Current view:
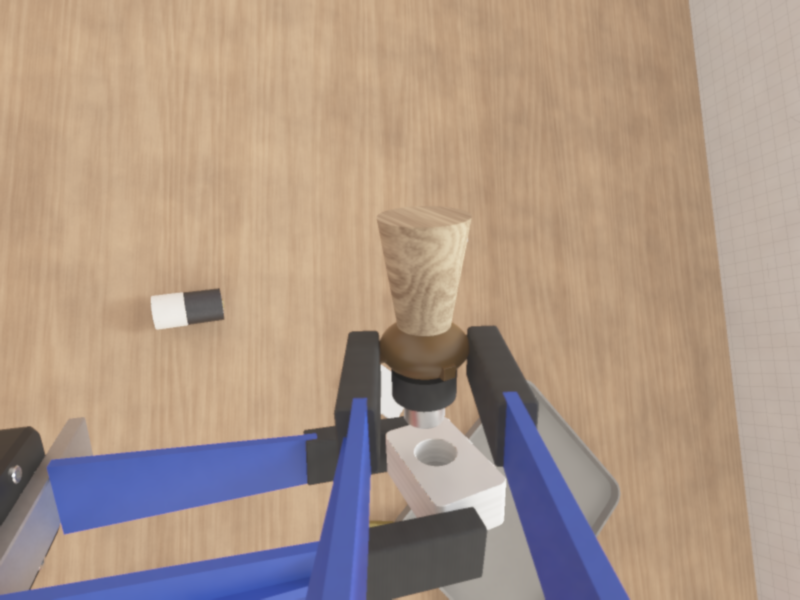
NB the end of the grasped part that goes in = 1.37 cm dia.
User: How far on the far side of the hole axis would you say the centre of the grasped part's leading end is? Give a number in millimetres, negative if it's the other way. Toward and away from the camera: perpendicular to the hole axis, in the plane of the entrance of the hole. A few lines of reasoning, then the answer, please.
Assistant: Tip at (424, 416), hole at (435, 451)
Gap along the axis ≈ 11.2 mm
Pushed straight in, it lands at (424, 444)
Its miss has a component of 7.5 px farther from the camera
Scale that way ≈ 1.84 px/mm
Offset = 7.5 / 1.84 = 4.1 mm
=> 4.1
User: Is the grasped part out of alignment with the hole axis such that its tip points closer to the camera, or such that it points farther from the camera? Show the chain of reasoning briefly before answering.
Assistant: Tip at (424, 416)
50 mm back along its center line: (423, 279)
If it were straight, that would be at (421, 276)
The difference has a component of 2.4 px closer to the camera
At about 0.99 px/mm, that's 2.4 / 0.99 = 2.4 mm
Its back end leans asin(2.4 / 50) = 3° that way, so its tip points farther from the camera
=> farther
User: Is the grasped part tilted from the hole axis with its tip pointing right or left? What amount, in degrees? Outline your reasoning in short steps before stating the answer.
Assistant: Tip at (424, 416)
50 mm back along its center line: (423, 279)
If it were straight, that would be at (421, 276)
The difference has a component of 2.7 px right
At about 3.33 px/mm, that's 2.7 / 3.33 = 0.8 mm
Its back end leans asin(0.8 / 50) = 1° that way, so its tip points left
=> left, 1 deg
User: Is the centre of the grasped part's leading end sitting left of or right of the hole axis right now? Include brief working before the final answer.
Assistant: Tip at (424, 416), hole at (435, 451)
Gap along the axis ≈ 11.2 mm
Pushed straight in, it lands at (424, 444)
Its miss has a component of 11.1 px left
Scale that way ≈ 2.91 px/mm
Offset = 11.1 / 2.91 = 3.8 mm
=> left
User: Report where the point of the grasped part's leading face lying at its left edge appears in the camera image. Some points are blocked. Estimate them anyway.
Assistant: (405, 416)
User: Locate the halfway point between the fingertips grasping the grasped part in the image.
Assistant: (423, 354)
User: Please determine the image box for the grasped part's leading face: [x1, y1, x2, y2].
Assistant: [405, 405, 443, 429]
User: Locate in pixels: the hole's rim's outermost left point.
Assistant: (414, 451)
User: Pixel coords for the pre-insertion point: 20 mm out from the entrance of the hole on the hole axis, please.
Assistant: (435, 401)
